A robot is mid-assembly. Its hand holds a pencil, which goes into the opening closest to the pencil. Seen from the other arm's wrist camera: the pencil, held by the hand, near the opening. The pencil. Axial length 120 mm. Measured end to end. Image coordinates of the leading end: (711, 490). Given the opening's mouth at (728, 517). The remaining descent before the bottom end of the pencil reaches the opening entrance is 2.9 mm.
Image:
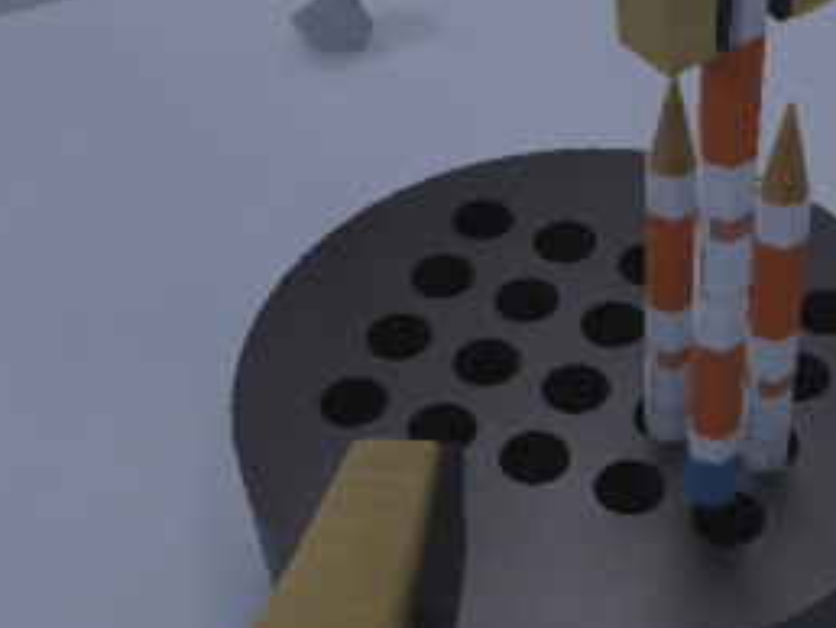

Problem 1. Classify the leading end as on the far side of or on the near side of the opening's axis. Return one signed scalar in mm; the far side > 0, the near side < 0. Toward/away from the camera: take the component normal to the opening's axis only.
+3
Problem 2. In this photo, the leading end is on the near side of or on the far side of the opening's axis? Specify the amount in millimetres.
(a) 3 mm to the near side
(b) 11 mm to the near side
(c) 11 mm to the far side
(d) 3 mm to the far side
d
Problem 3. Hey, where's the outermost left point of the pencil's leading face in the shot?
(691, 489)
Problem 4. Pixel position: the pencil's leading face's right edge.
(731, 491)
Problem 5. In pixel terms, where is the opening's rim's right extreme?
(765, 519)
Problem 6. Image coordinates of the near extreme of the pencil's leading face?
(710, 505)
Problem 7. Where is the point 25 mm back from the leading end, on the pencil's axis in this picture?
(715, 392)
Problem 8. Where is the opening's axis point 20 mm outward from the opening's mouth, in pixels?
(732, 441)
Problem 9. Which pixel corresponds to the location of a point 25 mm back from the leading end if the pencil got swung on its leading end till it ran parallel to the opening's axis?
(715, 392)
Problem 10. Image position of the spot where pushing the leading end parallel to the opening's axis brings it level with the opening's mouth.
(710, 501)
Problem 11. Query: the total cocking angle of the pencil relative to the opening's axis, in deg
0°
